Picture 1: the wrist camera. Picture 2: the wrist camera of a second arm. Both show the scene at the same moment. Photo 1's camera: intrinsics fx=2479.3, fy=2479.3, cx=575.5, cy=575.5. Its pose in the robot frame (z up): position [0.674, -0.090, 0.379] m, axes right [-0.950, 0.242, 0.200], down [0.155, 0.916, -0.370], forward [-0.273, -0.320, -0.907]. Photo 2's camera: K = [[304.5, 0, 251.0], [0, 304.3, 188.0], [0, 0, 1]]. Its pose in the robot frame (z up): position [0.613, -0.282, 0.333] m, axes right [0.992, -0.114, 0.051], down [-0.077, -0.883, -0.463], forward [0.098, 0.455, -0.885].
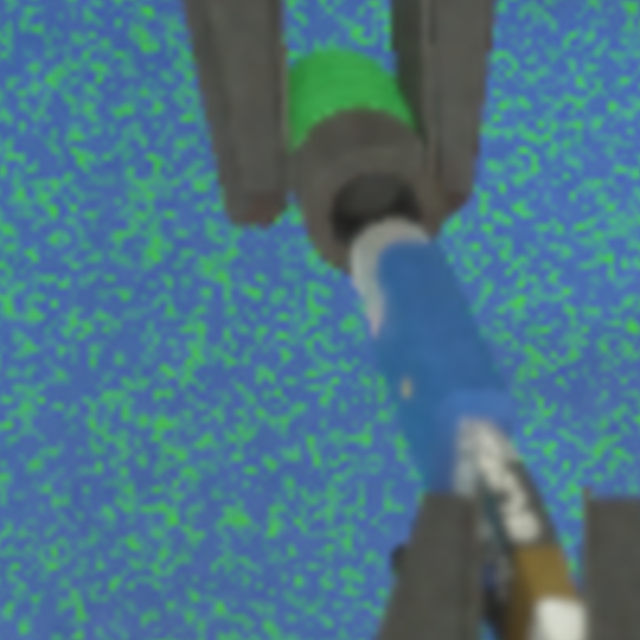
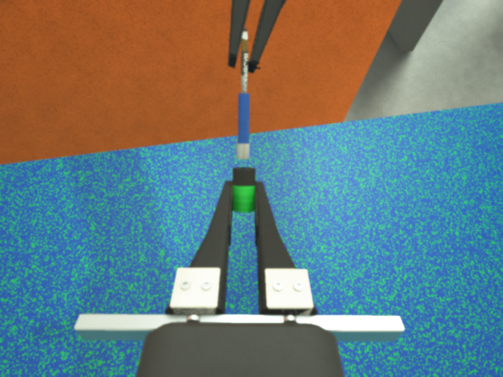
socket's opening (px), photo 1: (375, 215)
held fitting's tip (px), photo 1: (390, 257)
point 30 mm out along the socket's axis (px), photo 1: (439, 376)
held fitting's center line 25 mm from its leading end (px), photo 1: (446, 394)
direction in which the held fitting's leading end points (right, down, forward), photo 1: [-0.24, -0.54, 0.81]
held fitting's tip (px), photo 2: (243, 159)
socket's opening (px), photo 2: (244, 167)
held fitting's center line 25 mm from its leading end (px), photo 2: (243, 113)
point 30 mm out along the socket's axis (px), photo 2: (245, 112)
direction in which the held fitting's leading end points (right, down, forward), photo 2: [-0.02, 0.99, 0.14]
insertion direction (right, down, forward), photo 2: [-0.02, 0.99, 0.14]
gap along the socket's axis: 4.8 mm
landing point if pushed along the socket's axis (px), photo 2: (243, 167)
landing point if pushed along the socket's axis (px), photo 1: (381, 234)

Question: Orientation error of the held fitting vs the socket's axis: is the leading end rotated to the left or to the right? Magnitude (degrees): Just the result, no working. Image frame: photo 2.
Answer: 0.3° right

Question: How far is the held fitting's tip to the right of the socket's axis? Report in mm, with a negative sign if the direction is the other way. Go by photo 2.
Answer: -0.7

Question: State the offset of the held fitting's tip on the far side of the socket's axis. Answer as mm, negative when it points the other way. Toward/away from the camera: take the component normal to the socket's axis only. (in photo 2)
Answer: 1.9

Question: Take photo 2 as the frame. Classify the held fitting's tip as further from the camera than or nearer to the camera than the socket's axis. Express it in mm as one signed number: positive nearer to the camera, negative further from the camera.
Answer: -1.9

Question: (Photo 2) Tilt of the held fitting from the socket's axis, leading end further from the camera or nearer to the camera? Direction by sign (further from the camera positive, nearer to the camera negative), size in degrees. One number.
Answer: 0.2

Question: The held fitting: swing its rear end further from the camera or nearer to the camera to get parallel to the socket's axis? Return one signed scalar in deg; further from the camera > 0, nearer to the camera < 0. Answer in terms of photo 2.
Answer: 0.2
